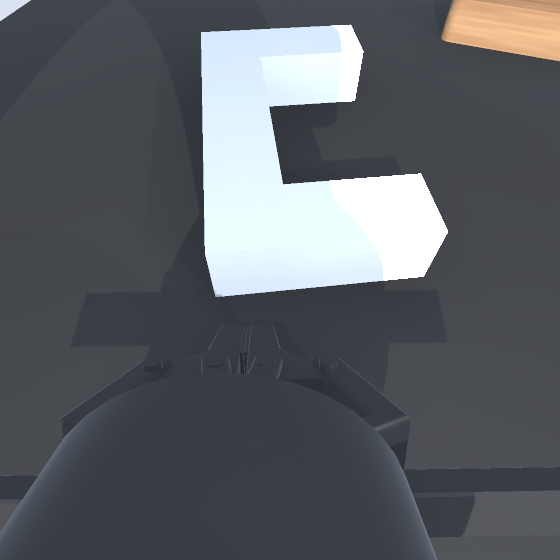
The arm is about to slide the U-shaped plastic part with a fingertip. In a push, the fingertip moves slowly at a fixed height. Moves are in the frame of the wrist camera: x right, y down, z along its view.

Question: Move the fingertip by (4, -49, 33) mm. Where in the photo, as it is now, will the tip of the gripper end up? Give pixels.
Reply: (264, 211)

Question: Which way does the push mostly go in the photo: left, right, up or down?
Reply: up

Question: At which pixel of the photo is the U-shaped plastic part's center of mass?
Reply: (275, 137)

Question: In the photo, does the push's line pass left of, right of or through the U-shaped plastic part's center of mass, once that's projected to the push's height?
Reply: Through it

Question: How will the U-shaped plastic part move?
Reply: It slides along with almost no turn.
